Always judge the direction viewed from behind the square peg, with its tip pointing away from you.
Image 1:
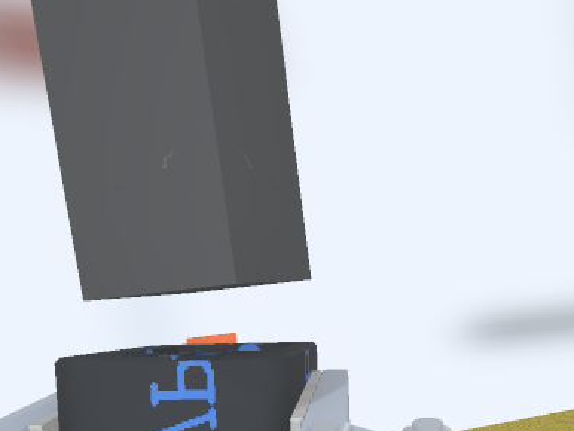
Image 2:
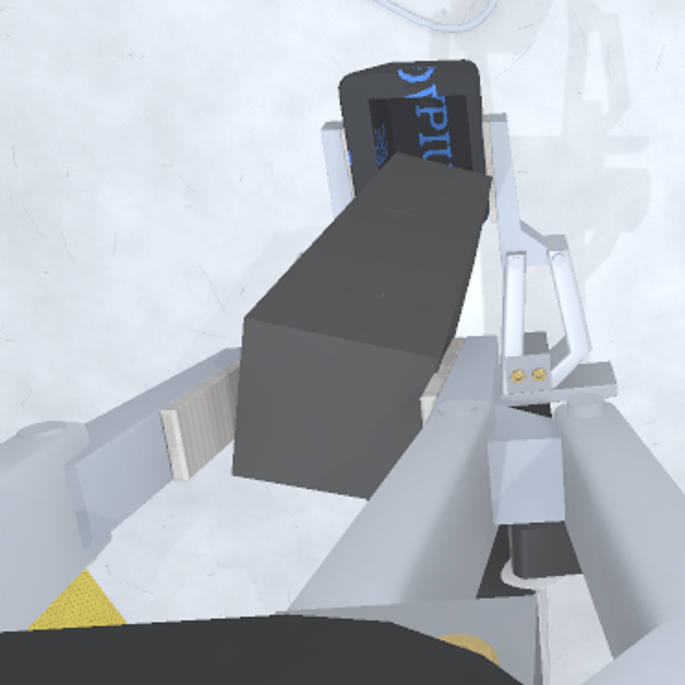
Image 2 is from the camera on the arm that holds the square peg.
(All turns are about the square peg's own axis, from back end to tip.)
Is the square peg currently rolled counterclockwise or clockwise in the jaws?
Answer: Clockwise
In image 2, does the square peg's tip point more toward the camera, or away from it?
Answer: Away
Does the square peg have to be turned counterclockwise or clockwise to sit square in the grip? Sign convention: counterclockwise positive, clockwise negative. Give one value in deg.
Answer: 17
